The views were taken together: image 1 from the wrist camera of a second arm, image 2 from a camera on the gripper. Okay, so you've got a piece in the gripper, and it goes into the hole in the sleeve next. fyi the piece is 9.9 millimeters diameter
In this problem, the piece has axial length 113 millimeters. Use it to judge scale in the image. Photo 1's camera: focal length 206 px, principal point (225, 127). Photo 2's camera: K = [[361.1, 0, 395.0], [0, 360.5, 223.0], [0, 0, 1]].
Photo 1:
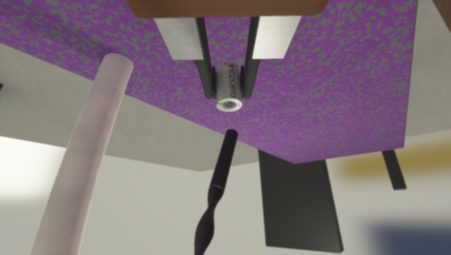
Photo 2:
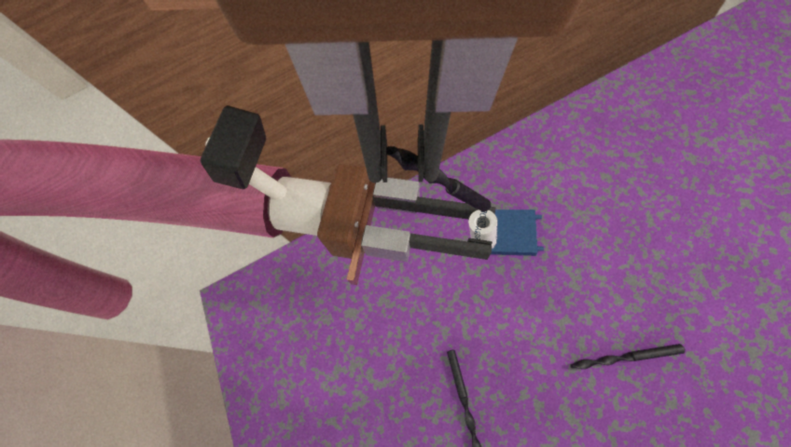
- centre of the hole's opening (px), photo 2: (482, 221)
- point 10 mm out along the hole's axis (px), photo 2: (482, 215)
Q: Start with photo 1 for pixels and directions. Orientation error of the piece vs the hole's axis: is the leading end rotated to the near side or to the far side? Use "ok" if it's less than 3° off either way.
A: far side
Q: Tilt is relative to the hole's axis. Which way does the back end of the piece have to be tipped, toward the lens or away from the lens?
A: Away from the lens
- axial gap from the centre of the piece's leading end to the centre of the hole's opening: 23.8 mm
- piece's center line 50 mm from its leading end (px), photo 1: (216, 189)
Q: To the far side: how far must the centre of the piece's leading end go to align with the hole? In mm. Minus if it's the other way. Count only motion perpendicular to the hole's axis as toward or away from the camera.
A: -1.9
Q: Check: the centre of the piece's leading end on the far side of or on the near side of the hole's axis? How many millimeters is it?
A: far side, 1.9 mm
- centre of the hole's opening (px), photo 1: (229, 105)
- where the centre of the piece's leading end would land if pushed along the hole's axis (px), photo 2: (485, 219)
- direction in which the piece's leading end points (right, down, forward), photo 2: [0.59, 0.19, 0.78]
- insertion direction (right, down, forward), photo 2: [0.23, 0.42, 0.88]
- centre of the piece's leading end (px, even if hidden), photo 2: (485, 205)
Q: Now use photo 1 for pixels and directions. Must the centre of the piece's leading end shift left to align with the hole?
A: yes
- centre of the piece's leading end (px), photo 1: (232, 132)
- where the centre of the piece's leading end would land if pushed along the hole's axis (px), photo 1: (230, 106)
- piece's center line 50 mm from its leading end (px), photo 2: (452, 186)
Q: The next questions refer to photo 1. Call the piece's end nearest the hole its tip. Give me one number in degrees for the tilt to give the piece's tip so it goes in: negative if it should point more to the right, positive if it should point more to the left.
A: +13°
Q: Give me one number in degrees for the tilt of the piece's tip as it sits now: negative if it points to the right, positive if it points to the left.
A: -13°
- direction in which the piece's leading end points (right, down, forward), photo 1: [0.22, -0.68, 0.70]
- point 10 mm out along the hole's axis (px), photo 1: (229, 116)
